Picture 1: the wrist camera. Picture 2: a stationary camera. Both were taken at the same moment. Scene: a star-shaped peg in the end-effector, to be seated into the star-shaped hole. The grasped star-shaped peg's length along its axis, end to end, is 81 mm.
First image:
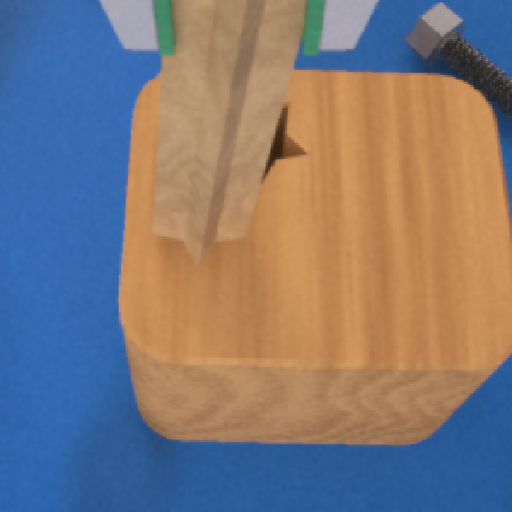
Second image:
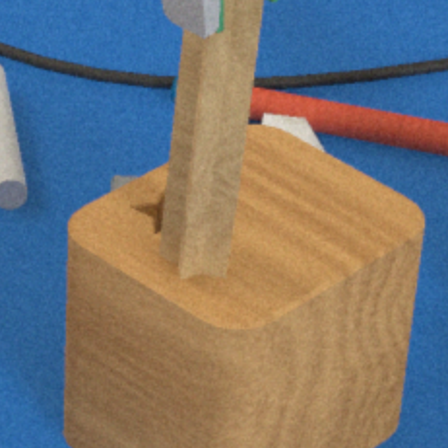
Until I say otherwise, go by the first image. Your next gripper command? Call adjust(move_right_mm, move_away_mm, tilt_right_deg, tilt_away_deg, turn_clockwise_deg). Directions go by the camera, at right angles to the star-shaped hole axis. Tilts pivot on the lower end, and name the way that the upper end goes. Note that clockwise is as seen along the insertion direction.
adjust(8.7, 16.3, -3, 1, 1)
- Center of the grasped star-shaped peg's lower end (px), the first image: (199, 221)
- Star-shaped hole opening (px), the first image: (260, 138)
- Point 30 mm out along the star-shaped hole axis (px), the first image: (273, 36)
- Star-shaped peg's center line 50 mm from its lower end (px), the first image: (227, 51)
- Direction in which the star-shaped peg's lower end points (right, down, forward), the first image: [-0.10, 0.49, 0.86]
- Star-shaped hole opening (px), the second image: (174, 211)
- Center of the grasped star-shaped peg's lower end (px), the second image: (197, 261)
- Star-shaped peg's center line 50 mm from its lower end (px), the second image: (224, 38)
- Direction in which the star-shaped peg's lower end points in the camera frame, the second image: [-0.13, 0.79, 0.60]
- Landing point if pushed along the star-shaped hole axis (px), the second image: (196, 263)
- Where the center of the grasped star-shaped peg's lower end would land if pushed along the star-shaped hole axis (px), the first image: (199, 222)

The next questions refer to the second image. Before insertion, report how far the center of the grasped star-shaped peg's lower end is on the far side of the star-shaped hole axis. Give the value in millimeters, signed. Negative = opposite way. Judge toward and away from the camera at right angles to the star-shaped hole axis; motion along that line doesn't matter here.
-18
